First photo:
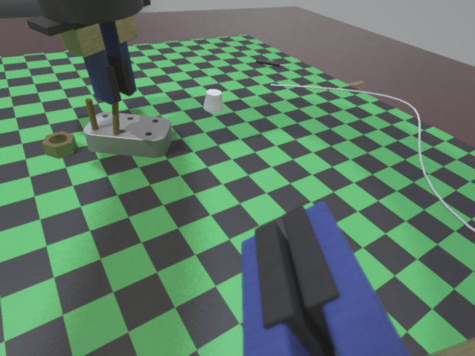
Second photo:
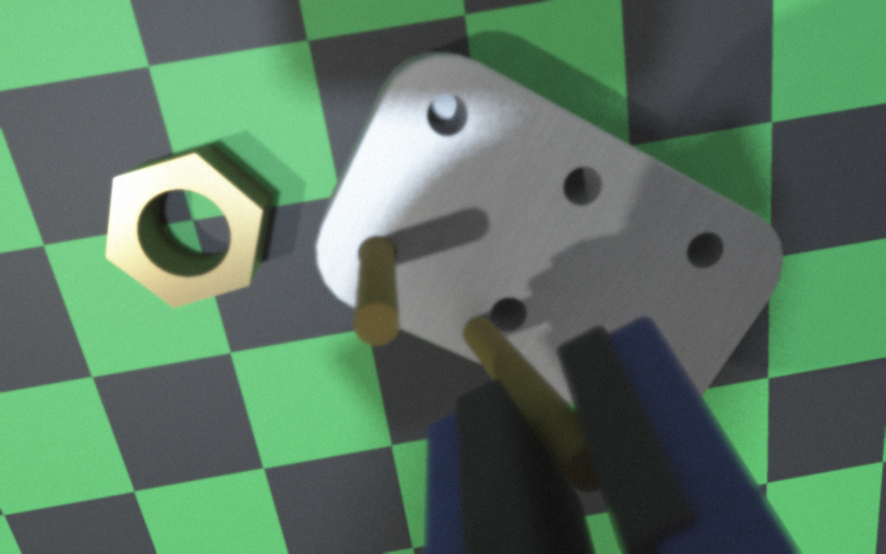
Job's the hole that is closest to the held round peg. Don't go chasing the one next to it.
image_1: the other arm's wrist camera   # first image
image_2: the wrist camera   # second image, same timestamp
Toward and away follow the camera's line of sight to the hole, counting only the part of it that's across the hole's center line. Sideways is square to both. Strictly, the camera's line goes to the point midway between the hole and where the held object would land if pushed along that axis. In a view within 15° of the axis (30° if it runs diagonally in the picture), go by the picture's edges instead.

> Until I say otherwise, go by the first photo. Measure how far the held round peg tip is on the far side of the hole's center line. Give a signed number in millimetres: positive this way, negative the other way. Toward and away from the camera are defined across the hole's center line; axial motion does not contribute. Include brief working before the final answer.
The first photo: tip at (116, 133), hole at (121, 131)
The second photo: tip at (478, 332), hole at (508, 314)
Let g be the gap along the axis, d the offset away from the first photo's camera, and s the offset to the right in the first photo
s ≈ -5.3 mm
In the first photo it looks -1.3 mm out along the axis: 0.86 g + 0.51 d = -1.3
In the second photo it looks 0.8 mm out along the axis: 0.42 g - 0.8 d + 0.43 s = 0.8
Solving: g = 0.6 mm, d = -3.5 mm
So: -3.5
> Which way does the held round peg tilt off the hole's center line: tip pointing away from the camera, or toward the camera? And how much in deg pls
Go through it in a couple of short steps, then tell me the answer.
If it were straight, the held round peg would be seen about 59° from end-on
It's seen about 66° from end-on
Its back end leans 66 - 59 = 7° away from the camera, so its tip points toward the camera
So: 7 degrees toward
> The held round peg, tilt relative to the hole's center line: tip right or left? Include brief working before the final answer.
Tip at (116, 133)
20 mm back along its center line: (115, 113)
If it were straight, that would be at (113, 115)
The difference has a component of 2.6 px right
At about 1.12 px/mm, that's 2.6 / 1.12 = 2.3 mm
Its back end leans asin(2.3 / 20) = 7° that way, so its tip points left
So: left
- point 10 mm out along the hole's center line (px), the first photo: (120, 122)
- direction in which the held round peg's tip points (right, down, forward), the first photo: [-0.15, 0.85, 0.51]
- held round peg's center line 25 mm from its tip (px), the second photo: (521, 383)
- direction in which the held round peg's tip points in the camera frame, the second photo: [-0.20, -0.23, 0.95]
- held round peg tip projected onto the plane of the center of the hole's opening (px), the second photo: (478, 331)
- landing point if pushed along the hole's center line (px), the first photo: (116, 133)
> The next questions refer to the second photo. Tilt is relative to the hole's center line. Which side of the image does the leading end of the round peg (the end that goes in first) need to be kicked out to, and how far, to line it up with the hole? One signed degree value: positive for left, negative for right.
-9°
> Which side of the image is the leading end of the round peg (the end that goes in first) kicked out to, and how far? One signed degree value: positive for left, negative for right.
9°
